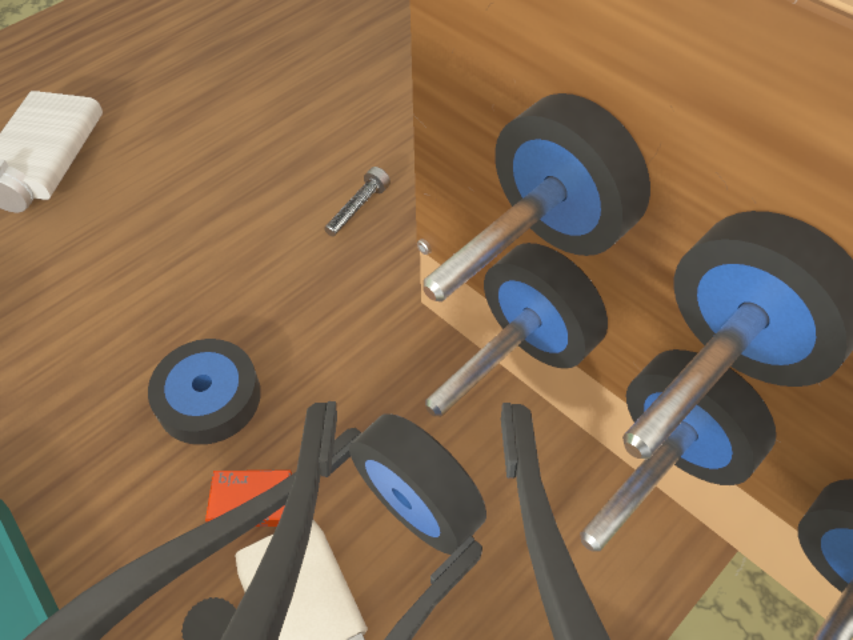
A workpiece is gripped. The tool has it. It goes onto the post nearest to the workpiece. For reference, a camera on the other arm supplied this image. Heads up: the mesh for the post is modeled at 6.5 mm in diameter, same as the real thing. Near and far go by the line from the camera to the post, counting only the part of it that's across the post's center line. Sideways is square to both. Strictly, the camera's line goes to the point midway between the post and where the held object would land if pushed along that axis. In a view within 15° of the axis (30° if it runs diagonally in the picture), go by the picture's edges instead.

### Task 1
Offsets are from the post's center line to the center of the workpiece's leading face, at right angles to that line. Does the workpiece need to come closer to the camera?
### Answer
No.
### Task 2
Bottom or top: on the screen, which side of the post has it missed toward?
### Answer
bottom
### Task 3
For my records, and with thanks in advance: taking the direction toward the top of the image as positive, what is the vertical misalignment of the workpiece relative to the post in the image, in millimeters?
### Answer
-11.5 mm
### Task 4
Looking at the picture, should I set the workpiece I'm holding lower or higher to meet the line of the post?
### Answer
higher
